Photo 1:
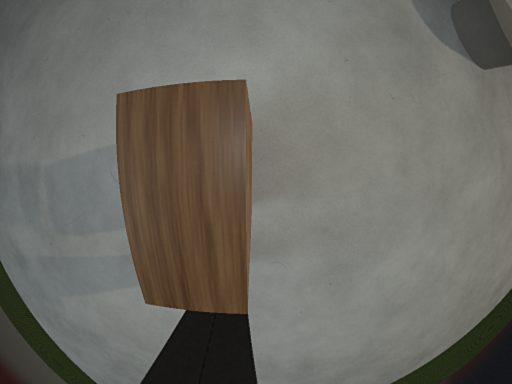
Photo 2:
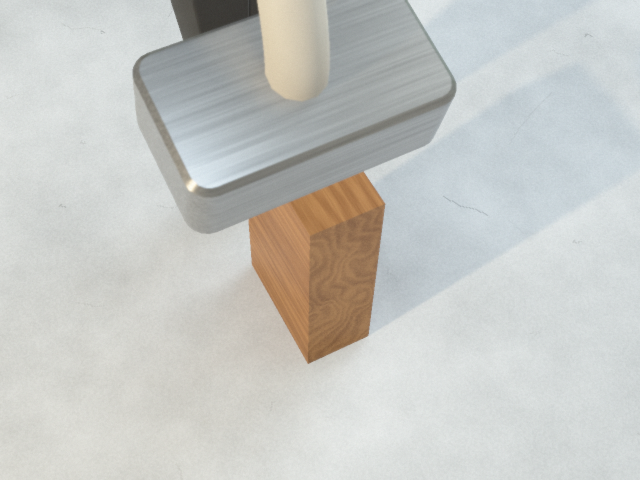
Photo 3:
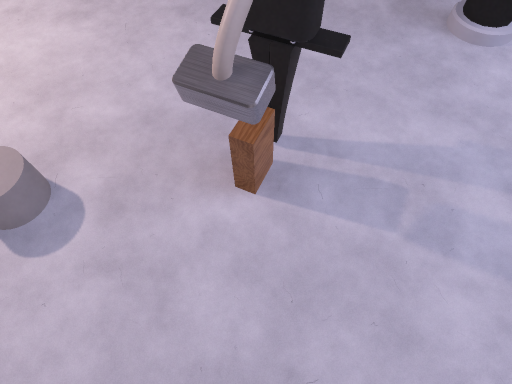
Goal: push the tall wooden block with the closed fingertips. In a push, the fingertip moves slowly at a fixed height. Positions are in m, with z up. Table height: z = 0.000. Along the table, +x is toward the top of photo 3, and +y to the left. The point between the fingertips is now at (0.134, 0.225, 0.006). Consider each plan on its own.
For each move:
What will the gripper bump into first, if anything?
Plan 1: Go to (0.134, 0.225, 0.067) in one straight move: Nothing
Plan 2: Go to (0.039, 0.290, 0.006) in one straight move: The tall wooden block
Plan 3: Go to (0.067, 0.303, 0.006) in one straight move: The tall wooden block
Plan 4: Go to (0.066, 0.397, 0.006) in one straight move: The tall wooden block
